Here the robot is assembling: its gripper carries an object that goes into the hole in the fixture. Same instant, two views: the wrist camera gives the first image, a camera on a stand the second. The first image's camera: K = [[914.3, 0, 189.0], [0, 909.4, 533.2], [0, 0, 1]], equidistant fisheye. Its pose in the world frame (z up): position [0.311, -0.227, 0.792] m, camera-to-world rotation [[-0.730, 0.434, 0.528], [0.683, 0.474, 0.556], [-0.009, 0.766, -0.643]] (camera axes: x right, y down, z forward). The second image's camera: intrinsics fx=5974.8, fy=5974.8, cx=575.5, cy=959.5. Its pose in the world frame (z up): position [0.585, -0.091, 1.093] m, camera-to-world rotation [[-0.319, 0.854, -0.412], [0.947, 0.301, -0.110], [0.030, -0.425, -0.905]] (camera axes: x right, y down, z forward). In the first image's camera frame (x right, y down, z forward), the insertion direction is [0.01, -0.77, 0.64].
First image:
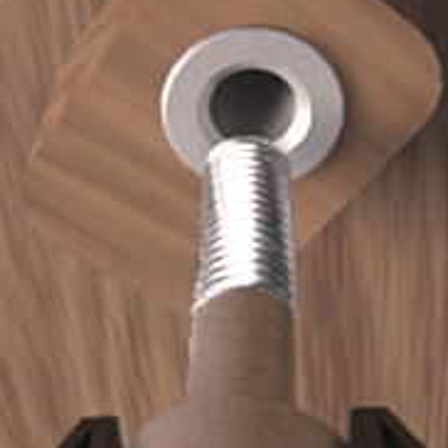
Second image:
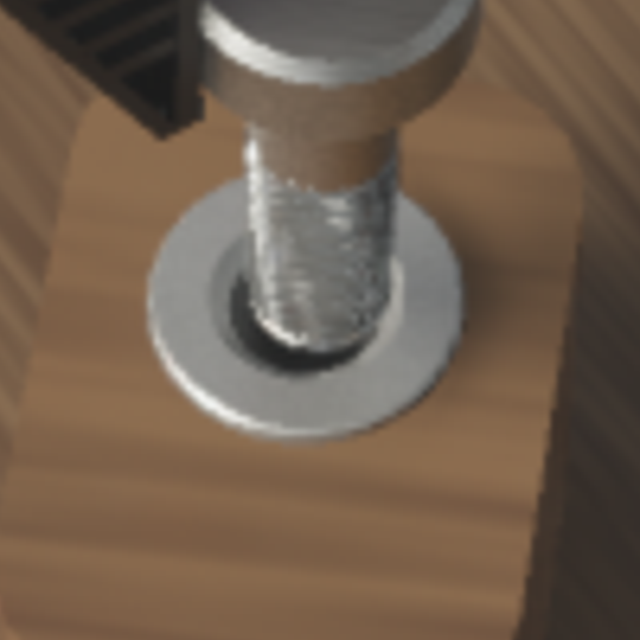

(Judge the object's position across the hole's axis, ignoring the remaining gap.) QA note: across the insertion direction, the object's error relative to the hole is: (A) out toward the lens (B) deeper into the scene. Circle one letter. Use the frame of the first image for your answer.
B
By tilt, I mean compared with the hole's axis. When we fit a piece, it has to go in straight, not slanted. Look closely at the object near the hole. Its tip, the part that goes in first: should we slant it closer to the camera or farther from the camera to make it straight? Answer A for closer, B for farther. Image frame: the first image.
B
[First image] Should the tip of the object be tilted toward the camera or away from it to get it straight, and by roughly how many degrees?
Away from the camera, 7°
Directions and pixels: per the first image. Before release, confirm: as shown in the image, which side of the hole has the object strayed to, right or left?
Left
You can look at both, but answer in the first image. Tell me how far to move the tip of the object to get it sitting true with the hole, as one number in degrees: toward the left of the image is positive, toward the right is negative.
4°
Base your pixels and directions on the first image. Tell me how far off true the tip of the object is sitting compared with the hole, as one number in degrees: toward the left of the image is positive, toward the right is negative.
-4°
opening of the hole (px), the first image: [253, 112]
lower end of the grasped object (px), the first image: [248, 169]
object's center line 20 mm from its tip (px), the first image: [245, 262]
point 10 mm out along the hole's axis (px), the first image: [257, 141]
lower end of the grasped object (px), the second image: [320, 285]
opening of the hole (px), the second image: [306, 296]
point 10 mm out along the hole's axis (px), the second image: [305, 231]
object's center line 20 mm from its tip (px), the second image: [322, 182]
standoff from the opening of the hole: 9.3 mm
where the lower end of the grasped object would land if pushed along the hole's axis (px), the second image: [321, 345]
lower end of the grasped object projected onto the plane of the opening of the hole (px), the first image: [245, 141]
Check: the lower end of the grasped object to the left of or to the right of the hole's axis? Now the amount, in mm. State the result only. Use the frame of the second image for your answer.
1.2 mm right
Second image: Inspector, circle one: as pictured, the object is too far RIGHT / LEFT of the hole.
Right
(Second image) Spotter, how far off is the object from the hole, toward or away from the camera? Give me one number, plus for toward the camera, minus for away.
+4.7 mm
